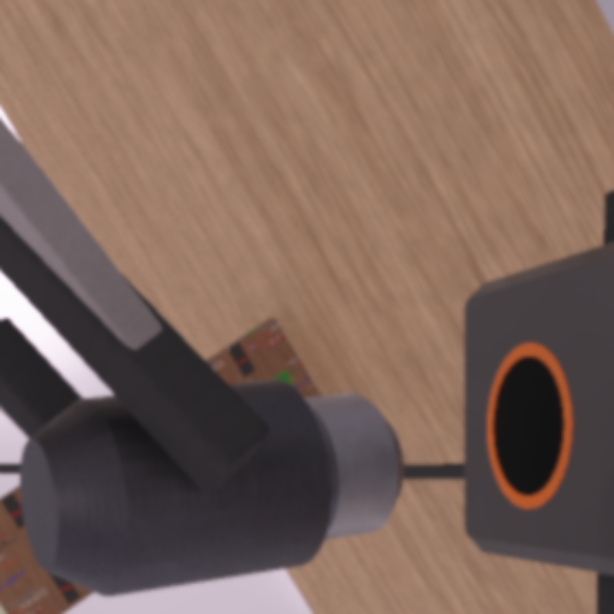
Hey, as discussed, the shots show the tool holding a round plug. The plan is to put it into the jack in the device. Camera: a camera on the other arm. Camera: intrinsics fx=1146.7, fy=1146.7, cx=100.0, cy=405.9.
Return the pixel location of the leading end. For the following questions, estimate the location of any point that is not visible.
(375, 460)
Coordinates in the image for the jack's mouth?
(526, 425)
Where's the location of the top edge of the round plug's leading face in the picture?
(371, 412)
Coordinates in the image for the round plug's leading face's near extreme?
(403, 460)
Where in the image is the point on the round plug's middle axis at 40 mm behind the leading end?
(93, 497)
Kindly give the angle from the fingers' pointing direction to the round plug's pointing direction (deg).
61°
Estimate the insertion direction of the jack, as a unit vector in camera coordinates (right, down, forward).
[0.99, 0.02, 0.14]
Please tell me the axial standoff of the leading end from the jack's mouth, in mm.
22.5 mm
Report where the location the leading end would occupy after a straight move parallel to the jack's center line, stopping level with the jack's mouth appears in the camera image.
(533, 462)
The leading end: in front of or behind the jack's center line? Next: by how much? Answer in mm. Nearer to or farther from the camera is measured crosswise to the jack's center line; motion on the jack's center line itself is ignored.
In front, 1.8 mm
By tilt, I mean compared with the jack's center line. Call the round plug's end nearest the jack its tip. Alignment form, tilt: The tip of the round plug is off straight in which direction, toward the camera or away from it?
The tip is off straight by 11° away from the camera.
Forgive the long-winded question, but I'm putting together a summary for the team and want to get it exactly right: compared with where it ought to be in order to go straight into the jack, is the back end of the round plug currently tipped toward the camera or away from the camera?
Toward
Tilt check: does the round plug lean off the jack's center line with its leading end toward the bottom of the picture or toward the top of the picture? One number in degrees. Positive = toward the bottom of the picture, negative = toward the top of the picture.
-7
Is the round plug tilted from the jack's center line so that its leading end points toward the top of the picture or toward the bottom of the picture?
Up
